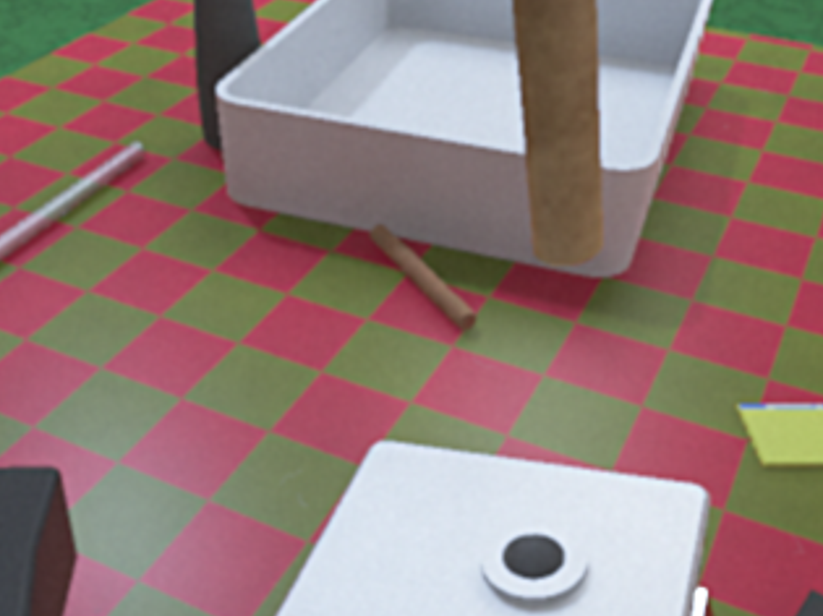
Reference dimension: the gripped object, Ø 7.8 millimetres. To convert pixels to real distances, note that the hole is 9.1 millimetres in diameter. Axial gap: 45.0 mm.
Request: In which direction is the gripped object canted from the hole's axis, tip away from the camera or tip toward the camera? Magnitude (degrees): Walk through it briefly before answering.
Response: Tip at (568, 251)
20 mm back along its center line: (558, 72)
If it were straight, that would be at (567, 70)
The difference has a component of 1.3 px toward the camera
At about 3.64 px/mm, that's 1.3 / 3.64 = 0.4 mm
Its back end leans asin(0.4 / 20) = 1° that way, so its tip points away from the camera
Answer: away, 1°
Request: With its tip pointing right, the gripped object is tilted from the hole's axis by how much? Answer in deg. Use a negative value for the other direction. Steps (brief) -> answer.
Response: Tip at (568, 251)
20 mm back along its center line: (558, 72)
If it were straight, that would be at (567, 70)
The difference has a component of 9.4 px left
At about 10.42 px/mm, that's 9.4 / 10.42 = 0.9 mm
Its back end leans asin(0.9 / 20) = 3° that way, so its tip points right
Answer: 3
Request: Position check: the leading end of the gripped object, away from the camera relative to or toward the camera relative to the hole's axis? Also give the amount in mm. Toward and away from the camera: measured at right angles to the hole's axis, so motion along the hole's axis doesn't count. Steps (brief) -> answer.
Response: Tip at (568, 251), hole at (533, 556)
Gap along the axis ≈ 45.0 mm
Pushed straight in, it lands at (569, 525)
Its miss has a component of 30.1 px away from the camera
Scale that way ≈ 5.04 px/mm
Offset = 30.1 / 5.04 = 6.0 mm
Answer: away, 6.0 mm
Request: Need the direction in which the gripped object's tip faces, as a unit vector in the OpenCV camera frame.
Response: [0.21, 0.71, 0.67]
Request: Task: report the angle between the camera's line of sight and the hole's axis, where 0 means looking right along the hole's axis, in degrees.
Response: 42°
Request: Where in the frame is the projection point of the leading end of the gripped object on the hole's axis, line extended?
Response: (521, 281)
